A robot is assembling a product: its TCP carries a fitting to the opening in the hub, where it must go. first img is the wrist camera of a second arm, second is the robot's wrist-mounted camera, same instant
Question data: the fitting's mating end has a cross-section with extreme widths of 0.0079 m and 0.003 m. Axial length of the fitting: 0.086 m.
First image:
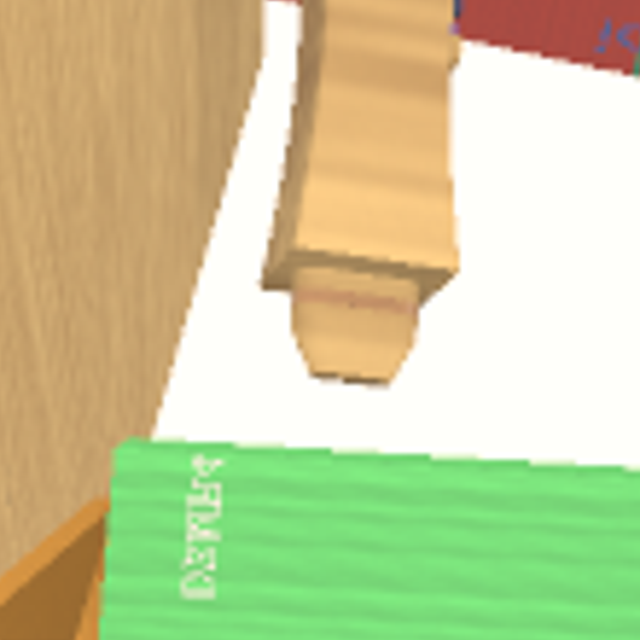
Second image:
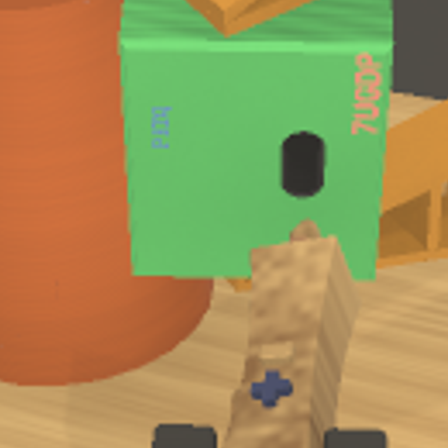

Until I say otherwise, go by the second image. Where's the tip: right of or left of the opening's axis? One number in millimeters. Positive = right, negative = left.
1.0
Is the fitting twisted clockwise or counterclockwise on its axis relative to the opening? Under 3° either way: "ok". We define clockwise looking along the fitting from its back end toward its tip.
counterclockwise
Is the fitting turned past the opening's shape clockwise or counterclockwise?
counterclockwise
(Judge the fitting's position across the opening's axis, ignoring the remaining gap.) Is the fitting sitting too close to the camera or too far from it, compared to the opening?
Too far
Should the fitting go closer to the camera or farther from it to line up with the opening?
Closer
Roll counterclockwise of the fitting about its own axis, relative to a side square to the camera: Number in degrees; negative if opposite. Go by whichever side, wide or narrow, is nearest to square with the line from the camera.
22
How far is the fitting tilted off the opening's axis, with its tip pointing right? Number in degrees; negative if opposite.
6
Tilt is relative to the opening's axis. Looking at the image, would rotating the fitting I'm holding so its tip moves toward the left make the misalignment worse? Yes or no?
No
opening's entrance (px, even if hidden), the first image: [440, 471]
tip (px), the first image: [350, 379]
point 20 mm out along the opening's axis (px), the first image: [460, 151]
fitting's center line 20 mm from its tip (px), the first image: [371, 71]
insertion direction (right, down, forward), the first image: [-0.06, 0.99, -0.14]
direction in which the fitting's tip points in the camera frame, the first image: [-0.06, 0.97, -0.23]
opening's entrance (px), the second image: [302, 165]
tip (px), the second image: [312, 236]
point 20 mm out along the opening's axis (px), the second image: [302, 295]
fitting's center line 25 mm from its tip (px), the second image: [287, 408]
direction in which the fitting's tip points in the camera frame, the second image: [0.13, -0.71, 0.69]
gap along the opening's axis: 5.1 mm
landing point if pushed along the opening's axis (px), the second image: [312, 204]
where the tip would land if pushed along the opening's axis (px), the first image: [344, 463]
